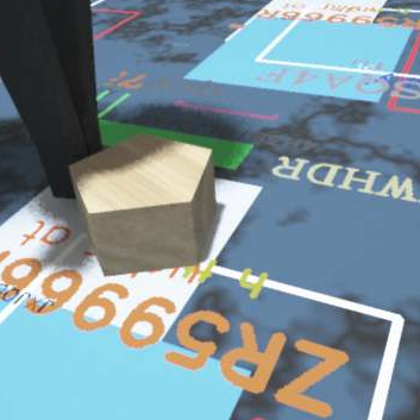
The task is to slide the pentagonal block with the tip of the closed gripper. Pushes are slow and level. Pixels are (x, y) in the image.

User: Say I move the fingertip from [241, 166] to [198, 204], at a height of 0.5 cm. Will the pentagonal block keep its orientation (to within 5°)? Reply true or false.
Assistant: false
